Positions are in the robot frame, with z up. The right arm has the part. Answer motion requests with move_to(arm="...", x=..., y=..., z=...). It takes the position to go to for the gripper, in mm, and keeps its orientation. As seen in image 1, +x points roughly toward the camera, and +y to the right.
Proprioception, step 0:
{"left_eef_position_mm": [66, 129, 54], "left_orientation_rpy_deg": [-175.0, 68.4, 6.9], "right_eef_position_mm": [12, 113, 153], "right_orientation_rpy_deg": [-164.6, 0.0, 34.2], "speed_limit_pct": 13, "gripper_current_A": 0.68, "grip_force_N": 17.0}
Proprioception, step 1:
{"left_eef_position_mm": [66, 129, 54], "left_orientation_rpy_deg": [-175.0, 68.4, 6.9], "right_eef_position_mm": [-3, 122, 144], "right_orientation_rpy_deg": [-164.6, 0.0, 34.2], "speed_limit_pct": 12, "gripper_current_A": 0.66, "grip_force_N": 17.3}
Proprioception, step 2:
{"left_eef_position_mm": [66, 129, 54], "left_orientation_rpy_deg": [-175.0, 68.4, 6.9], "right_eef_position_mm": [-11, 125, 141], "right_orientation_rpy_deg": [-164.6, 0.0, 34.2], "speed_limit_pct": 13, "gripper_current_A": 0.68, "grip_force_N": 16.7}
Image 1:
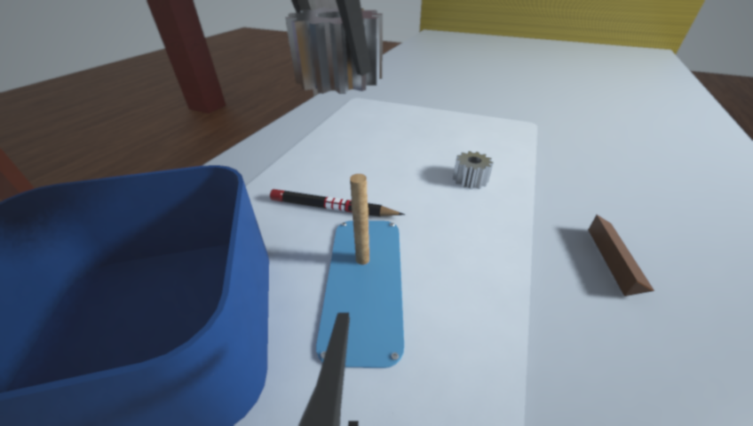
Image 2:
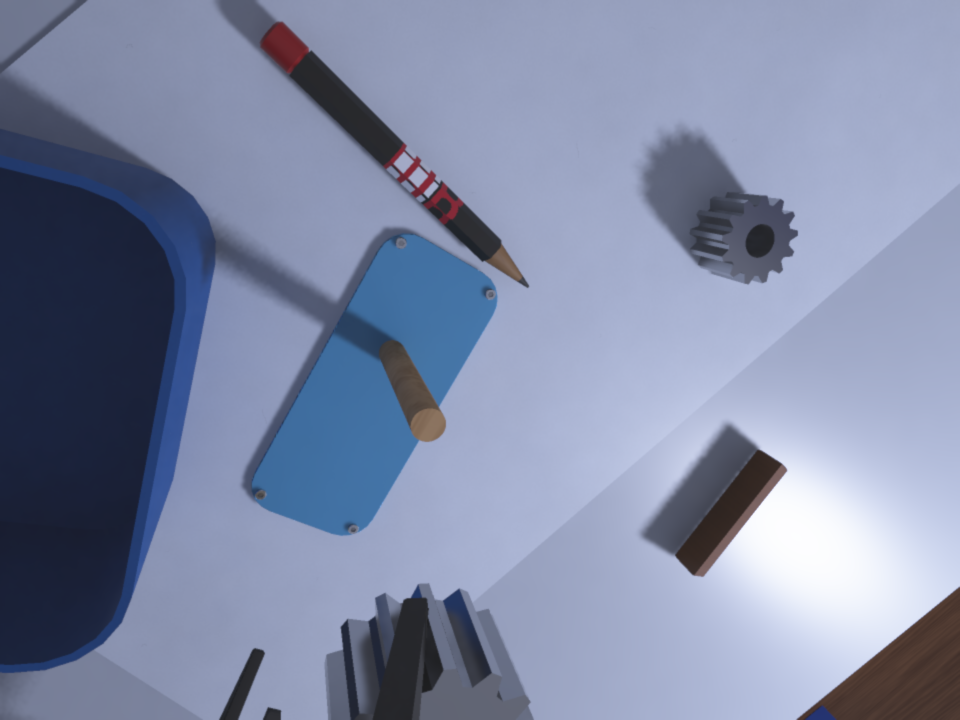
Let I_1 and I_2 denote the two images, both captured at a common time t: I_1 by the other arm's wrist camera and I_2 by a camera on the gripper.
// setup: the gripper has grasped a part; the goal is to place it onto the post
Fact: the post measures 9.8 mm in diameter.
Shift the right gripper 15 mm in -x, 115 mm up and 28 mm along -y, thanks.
move_to(arm="right", x=-26, y=97, z=256)
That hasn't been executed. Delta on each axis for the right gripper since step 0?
[-23, 12, -12]
